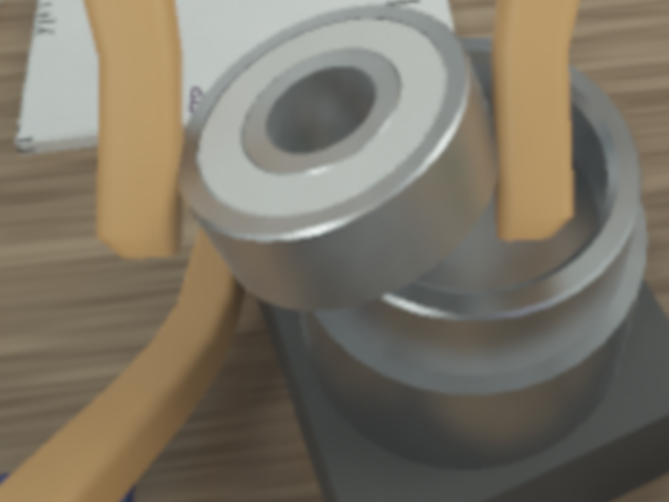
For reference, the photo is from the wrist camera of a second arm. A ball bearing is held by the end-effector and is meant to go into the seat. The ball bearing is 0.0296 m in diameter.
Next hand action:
Swing the ball bearing's back end 18.3° right and 6.8° towards the camera, pivoting on its bottom. Shift the ball bearing 11.9 mm right and 7.0 mm away from the camera. Then guide it straight in.
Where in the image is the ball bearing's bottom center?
(359, 180)
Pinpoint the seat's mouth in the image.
(473, 160)
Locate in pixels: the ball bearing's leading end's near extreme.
(346, 307)
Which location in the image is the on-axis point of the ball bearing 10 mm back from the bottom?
(323, 112)
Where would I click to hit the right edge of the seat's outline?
(608, 158)
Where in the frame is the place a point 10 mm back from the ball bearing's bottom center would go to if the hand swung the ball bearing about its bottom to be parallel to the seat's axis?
(355, 117)
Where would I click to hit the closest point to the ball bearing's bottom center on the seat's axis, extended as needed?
(475, 123)
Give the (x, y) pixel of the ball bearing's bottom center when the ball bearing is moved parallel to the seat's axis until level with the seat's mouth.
(361, 217)
